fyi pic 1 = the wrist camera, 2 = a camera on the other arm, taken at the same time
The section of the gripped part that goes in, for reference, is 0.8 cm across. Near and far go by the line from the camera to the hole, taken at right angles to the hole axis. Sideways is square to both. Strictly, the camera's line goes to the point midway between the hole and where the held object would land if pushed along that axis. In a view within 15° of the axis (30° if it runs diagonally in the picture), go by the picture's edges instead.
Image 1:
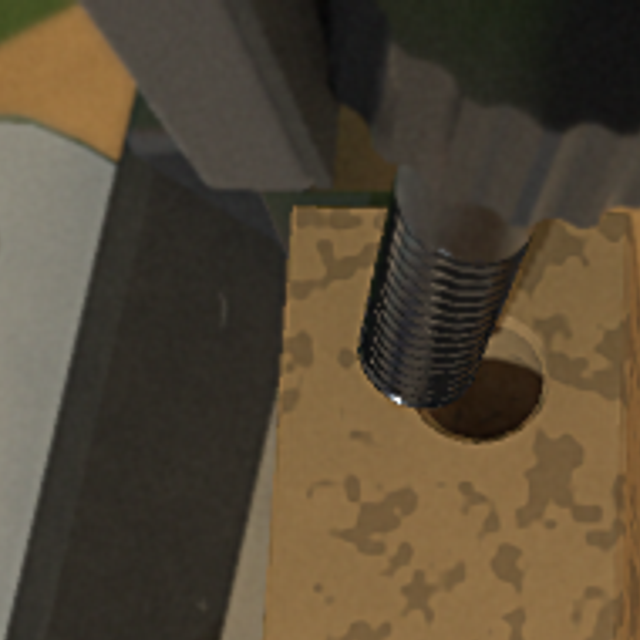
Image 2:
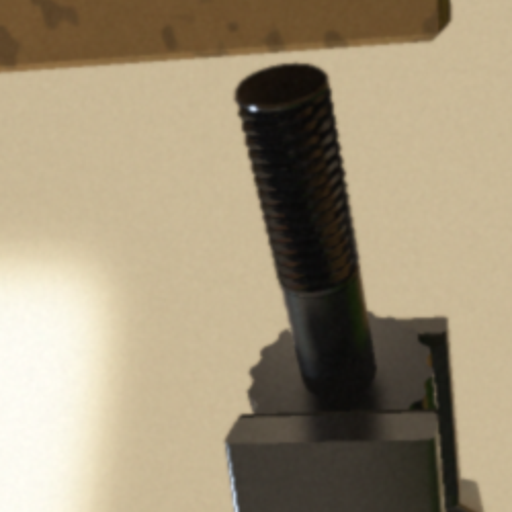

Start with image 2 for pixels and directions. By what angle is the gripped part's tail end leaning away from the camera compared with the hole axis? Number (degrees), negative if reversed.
20
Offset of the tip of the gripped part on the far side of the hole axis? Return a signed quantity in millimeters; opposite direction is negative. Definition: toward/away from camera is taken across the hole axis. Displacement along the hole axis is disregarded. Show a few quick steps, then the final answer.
Image 2: tip at [280, 83], hole at [288, 43]
Image 1: tip at [417, 357], hole at [479, 376]
Let g be the gap along the axis, d the offset away from image 2's camera, and s the offset to the right in image 2
s ≈ -0.9 mm
In image 2 it looks 3.0 mm out along the axis: 1.0 g - 0.04 d = 3.0
In image 1 it looks -3.4 mm across the axis (right is positive): 0.82 d + 0.57 s = -3.4
Solving: g = 2.9 mm, d = -3.5 mm
Final answer: -3.5
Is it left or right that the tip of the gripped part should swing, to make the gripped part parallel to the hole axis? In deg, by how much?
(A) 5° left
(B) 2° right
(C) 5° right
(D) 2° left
C
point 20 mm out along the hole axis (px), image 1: [413, 207]
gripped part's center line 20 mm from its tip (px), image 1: [470, 187]
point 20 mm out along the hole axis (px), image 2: [309, 274]
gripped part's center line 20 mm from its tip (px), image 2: [320, 278]
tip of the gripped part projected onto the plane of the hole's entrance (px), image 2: [277, 46]
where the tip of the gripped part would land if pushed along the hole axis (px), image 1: [426, 376]
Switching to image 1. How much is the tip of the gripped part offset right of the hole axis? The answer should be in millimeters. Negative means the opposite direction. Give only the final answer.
-3.3
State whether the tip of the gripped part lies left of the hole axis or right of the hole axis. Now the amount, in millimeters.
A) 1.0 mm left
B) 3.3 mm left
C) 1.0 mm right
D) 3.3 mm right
B
